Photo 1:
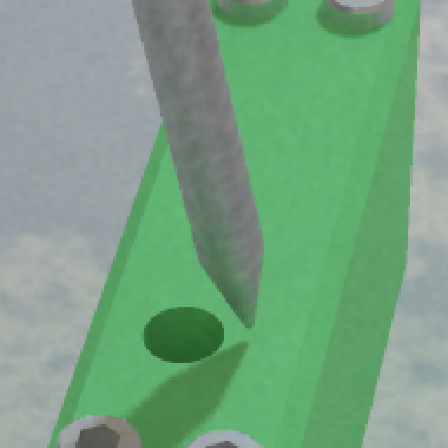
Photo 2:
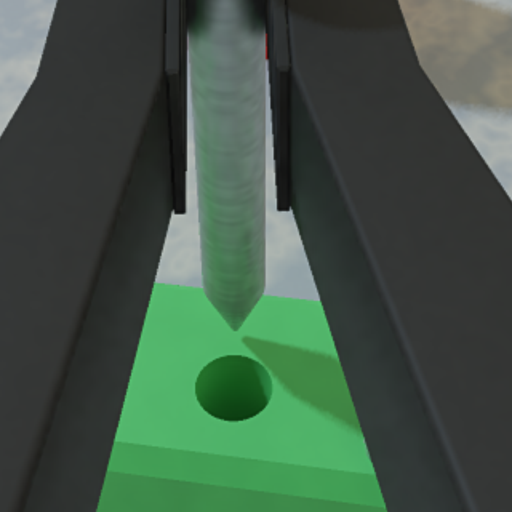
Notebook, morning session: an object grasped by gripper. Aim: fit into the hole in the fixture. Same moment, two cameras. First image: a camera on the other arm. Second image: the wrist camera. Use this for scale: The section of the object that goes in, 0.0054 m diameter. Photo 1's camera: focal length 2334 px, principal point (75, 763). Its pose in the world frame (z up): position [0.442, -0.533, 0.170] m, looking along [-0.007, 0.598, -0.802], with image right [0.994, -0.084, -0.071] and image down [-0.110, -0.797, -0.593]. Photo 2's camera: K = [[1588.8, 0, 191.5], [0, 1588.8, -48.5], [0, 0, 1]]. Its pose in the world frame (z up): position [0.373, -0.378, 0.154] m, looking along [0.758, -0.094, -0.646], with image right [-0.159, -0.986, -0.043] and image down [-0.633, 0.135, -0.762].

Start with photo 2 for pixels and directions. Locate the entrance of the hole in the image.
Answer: (233, 387)
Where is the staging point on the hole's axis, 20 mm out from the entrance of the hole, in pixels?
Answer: (227, 240)
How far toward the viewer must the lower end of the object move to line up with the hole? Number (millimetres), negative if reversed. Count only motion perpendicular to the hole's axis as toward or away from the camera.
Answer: 5.5
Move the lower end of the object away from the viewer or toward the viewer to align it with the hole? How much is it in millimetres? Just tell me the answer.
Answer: 5.5 mm toward
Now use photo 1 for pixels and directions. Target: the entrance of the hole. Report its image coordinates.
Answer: (183, 334)
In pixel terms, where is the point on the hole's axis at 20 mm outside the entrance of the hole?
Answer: (174, 139)
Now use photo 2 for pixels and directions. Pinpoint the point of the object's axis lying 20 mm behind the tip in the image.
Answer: (231, 210)
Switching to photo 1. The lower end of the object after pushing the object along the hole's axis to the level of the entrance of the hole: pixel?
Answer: (249, 336)
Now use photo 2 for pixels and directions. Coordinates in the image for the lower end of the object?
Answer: (235, 326)
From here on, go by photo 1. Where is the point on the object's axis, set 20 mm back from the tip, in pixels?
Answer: (202, 132)
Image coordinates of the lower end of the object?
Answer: (249, 325)
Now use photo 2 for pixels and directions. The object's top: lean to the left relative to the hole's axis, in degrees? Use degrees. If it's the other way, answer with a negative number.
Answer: 0
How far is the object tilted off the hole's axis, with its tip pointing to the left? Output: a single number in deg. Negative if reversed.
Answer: 0
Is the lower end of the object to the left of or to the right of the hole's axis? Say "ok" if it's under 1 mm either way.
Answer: ok
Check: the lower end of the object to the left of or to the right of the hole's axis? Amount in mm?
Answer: 0.4 mm right
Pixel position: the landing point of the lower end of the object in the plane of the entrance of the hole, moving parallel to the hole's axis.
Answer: (235, 335)
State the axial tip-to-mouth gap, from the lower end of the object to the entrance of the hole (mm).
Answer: 1.3
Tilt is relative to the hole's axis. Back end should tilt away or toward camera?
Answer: away
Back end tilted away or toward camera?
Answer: toward
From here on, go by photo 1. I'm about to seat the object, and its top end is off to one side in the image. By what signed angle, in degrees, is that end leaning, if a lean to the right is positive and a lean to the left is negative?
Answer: -9°
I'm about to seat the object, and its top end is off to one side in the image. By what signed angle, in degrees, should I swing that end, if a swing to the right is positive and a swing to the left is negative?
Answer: 9°
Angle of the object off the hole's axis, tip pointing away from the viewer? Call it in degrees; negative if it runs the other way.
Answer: 0
